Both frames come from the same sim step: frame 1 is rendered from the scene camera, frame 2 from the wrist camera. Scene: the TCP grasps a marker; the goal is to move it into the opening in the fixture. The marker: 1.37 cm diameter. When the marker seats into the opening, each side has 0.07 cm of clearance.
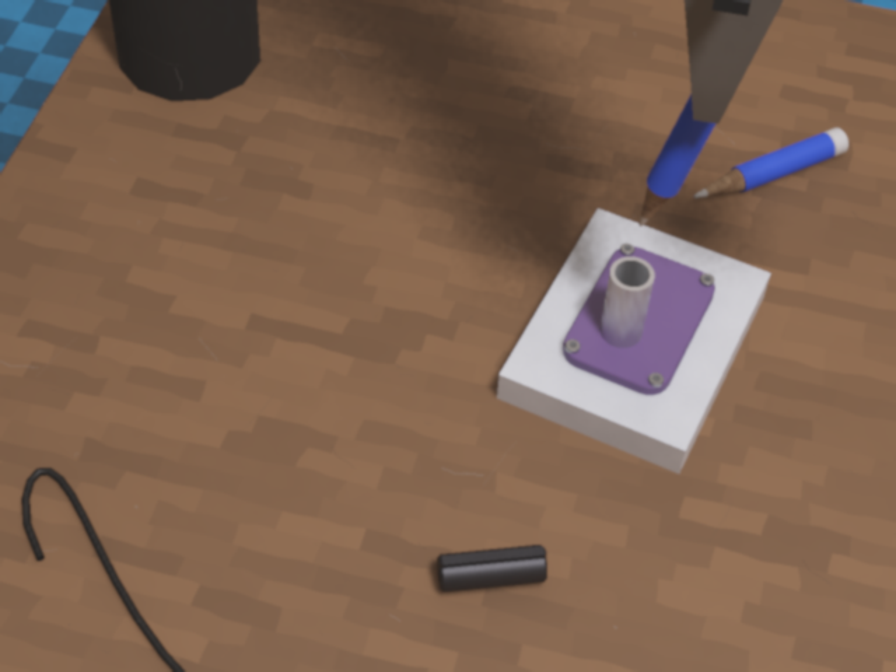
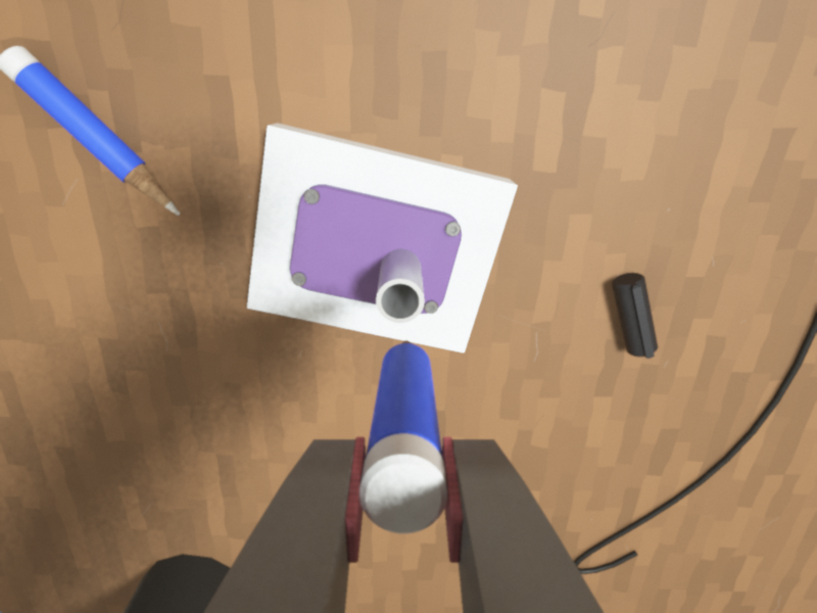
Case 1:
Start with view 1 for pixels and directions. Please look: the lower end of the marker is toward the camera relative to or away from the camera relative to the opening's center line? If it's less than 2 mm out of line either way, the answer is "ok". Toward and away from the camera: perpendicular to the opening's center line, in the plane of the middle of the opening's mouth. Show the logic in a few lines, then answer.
View 1: leading end at (640, 225), opening at (632, 273)
View 2: leading end at (406, 341), opening at (400, 301)
Let g be the gap along the axis, d the offset away from view 1's camera, and s the offset to the right in view 1
s ≈ -0.5 mm
In view 1 it looks 19.9 mm out along the axis: 0.66 g + 0.75 d = 19.9
In view 2 it looks 2.5 mm across the axis (right is positive): -1.0 d - 0.03 s = 2.5
Solving: g = 33.0 mm, d = -2.5 mm
Answer: toward
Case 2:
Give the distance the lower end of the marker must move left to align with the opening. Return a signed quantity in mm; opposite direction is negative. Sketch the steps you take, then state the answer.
Leading end at (640, 225), opening at (632, 273)
Gap along the axis ≈ 33.0 mm
Pushed straight in, it lands at (630, 277)
Its miss has a component of 1.1 px left
Scale that way ≈ 2.36 px/mm
Offset = 1.1 / 2.36 = 0.5 mm
Answer: -0.5
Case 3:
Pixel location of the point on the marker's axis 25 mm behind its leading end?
(661, 186)
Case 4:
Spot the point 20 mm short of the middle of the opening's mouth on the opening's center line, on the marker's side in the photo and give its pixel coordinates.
(638, 242)
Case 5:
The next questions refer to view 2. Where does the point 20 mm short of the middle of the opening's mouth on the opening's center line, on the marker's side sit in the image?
(399, 323)
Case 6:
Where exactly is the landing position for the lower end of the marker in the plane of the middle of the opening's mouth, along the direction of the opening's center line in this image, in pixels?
(406, 302)
